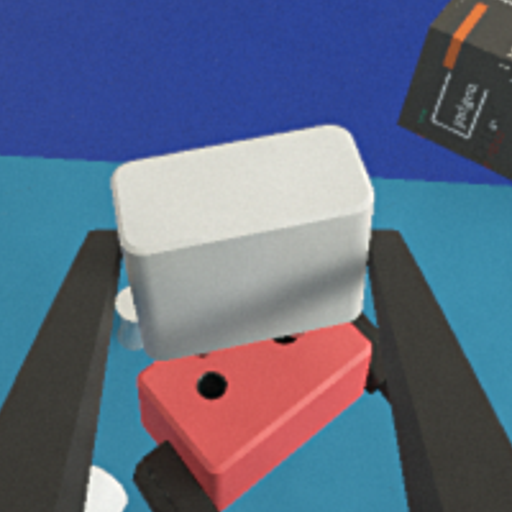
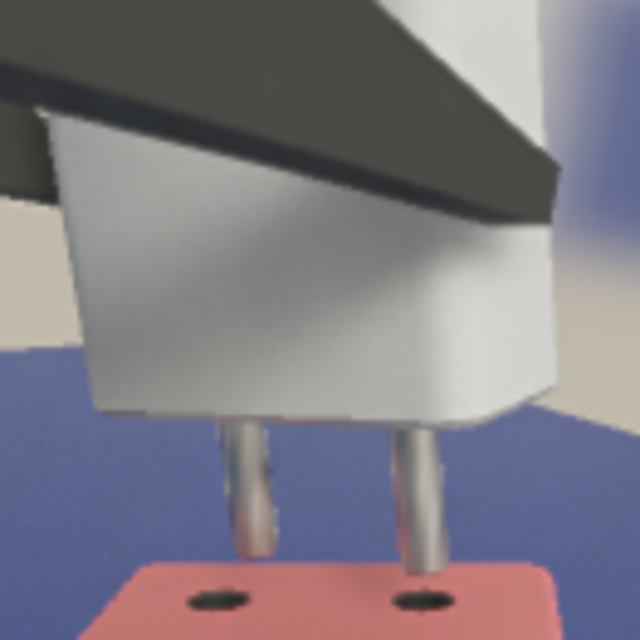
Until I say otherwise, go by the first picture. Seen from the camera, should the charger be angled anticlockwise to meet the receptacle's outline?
Yes
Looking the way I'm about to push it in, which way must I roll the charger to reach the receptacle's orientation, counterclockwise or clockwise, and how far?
Counterclockwise, 28°.
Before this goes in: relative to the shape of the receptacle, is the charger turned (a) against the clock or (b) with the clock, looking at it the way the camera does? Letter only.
b
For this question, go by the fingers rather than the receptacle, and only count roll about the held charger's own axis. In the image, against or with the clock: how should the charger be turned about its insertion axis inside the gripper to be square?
with the clock
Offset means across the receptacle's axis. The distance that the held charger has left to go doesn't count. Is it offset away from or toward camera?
Away
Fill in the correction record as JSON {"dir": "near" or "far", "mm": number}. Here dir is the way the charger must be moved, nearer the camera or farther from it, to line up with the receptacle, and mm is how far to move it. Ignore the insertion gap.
{"dir": "near", "mm": 2.2}
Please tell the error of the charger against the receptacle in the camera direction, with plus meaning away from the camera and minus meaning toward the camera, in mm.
+2.2 mm
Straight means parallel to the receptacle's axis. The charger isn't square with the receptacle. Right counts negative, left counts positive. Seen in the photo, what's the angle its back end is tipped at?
3°
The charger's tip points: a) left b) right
b
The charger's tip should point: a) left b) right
a
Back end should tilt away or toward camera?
away
